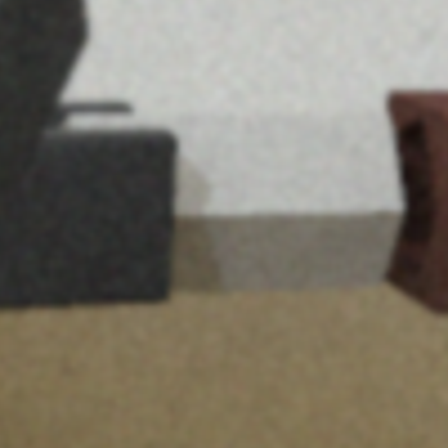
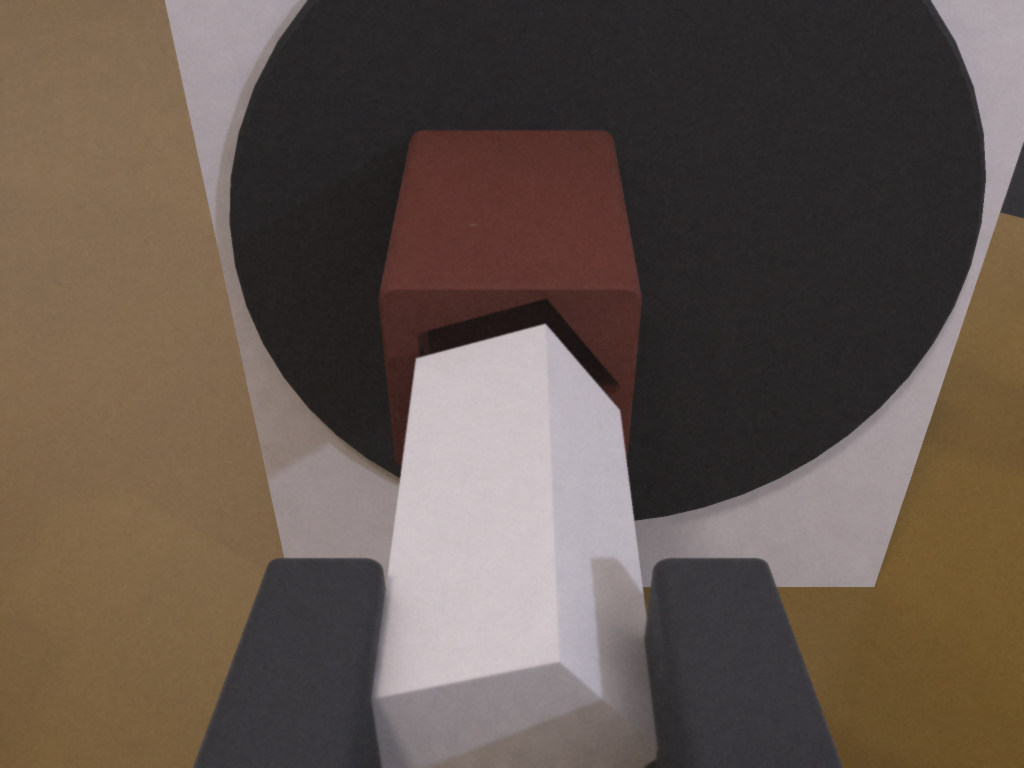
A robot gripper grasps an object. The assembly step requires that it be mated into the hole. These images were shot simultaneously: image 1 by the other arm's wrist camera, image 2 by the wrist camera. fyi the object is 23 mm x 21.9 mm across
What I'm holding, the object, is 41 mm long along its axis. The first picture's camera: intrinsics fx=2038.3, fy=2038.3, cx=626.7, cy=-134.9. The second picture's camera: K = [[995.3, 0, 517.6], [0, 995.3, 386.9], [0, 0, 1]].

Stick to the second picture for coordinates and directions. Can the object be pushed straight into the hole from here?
Yes. It's lined up and straight, so push it straight in.
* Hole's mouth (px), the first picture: (409, 198)
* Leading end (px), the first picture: (376, 196)
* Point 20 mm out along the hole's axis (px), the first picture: (264, 200)
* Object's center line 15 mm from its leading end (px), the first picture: (267, 198)
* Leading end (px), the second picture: (509, 410)
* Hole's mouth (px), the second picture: (510, 386)
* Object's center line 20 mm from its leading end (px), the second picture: (508, 546)
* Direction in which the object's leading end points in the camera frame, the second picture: [0.00, -0.62, 0.78]
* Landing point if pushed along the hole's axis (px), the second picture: (509, 384)
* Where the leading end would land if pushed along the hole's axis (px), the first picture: (409, 196)
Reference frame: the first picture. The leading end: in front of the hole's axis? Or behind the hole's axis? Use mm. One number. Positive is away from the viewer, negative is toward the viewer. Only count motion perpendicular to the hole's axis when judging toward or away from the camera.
0.0
